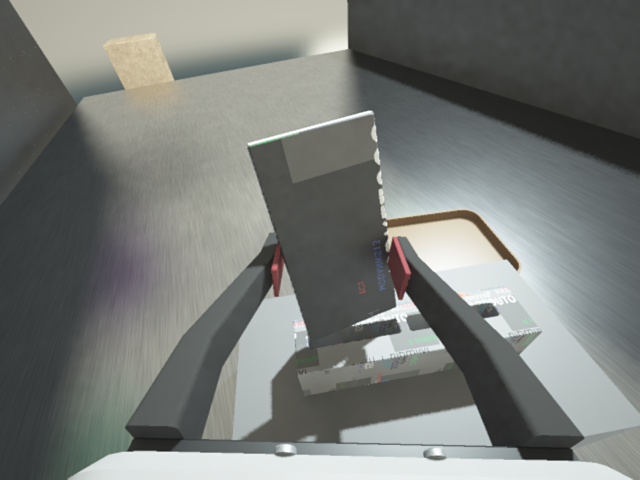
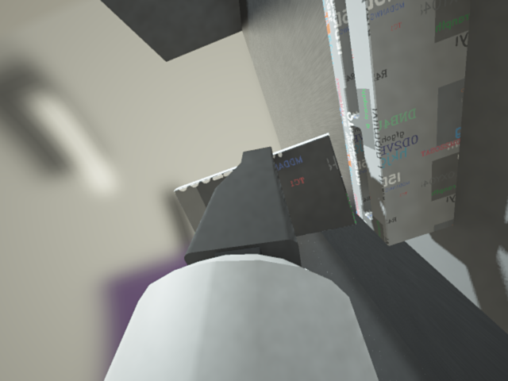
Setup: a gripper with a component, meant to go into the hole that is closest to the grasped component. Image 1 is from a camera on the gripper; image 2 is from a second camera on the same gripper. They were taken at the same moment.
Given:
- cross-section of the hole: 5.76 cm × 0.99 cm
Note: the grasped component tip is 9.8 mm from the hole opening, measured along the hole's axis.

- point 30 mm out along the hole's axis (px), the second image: (311, 194)
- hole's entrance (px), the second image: (362, 176)
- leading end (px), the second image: (343, 180)
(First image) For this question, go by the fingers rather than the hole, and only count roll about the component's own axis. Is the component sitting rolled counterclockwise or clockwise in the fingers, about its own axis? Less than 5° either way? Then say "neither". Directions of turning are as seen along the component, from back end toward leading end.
counterclockwise
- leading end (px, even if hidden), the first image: (352, 320)
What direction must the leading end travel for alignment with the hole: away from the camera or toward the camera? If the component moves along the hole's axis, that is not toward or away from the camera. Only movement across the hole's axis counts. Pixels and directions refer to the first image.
toward
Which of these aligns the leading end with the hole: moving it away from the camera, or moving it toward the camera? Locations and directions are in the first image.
toward
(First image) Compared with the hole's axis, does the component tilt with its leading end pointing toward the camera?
yes
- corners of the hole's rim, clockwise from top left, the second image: (350, 125), (360, 128), (372, 221), (363, 212)
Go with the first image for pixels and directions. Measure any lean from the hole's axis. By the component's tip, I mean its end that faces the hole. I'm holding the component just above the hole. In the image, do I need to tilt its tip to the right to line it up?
No
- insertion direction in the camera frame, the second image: [0.94, -0.33, -0.07]
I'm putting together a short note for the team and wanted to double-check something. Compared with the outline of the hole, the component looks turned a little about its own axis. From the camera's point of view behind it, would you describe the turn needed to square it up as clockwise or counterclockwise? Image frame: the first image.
Clockwise
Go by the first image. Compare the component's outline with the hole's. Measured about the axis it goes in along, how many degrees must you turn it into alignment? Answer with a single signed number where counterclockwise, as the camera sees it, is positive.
-12 degrees
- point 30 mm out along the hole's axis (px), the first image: (354, 306)
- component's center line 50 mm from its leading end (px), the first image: (337, 249)
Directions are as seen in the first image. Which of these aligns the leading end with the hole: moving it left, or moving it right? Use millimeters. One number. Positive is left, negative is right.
-1
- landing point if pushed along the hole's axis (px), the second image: (359, 174)
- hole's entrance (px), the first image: (353, 333)
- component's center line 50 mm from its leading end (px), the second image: (264, 201)
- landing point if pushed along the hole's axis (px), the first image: (352, 328)
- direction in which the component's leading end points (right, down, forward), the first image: [0.22, 0.87, 0.44]
